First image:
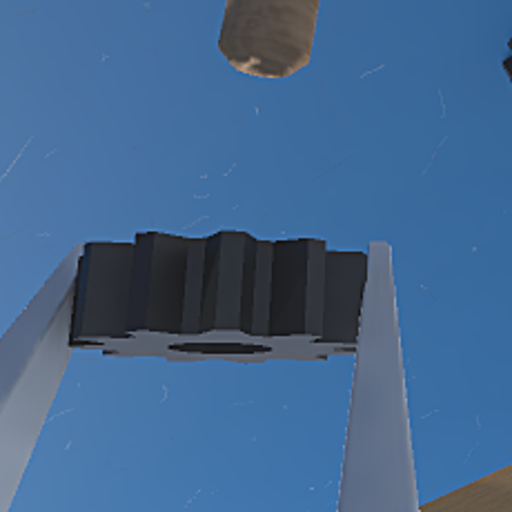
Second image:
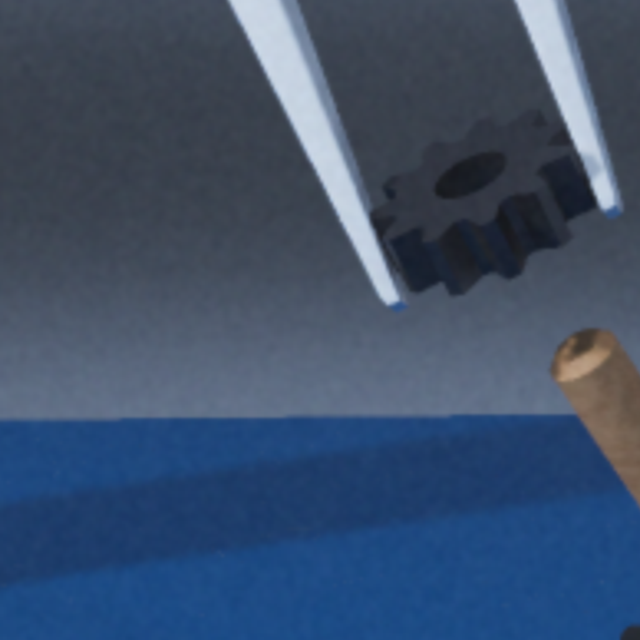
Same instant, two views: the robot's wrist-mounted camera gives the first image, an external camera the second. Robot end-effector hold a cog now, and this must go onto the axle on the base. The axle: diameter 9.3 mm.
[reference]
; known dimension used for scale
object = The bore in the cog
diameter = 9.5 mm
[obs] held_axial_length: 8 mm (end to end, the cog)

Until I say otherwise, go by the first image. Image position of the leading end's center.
[226, 259]

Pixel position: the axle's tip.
[261, 66]

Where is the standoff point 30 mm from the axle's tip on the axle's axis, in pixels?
[204, 381]

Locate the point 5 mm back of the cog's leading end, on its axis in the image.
[222, 314]

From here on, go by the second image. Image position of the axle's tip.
[576, 345]

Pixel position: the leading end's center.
[497, 228]

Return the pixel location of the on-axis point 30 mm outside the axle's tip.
[451, 159]

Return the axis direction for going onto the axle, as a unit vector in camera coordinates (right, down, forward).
[0.53, 0.75, 0.38]

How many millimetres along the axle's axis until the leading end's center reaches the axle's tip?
19.1 mm

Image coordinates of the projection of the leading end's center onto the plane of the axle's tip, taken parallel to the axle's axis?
[576, 345]

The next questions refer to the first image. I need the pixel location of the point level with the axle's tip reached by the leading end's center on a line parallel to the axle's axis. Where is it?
[261, 66]

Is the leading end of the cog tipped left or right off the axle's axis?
left

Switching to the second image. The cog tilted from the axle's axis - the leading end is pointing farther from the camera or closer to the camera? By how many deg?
1 deg farther

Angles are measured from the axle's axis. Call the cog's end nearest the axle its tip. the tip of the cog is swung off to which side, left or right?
left

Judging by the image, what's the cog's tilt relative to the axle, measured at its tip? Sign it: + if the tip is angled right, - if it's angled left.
-6°
